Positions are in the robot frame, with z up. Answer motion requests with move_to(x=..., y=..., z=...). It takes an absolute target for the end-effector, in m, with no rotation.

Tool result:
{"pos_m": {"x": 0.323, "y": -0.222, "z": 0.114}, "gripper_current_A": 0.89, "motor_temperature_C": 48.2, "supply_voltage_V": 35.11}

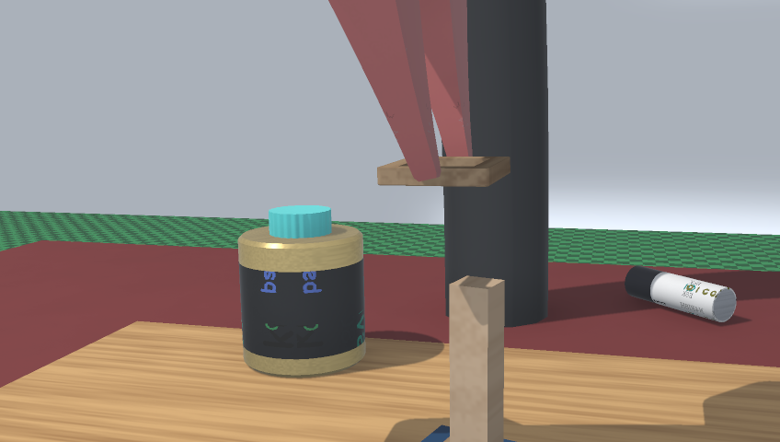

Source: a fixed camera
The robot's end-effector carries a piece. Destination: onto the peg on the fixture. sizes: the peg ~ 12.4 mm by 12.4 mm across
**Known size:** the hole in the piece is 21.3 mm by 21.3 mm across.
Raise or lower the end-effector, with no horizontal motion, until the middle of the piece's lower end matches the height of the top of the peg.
move_to(x=0.323, y=-0.222, z=0.082)
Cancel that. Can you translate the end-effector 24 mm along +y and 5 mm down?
move_to(x=0.323, y=-0.198, z=0.109)
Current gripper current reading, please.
0.89 A
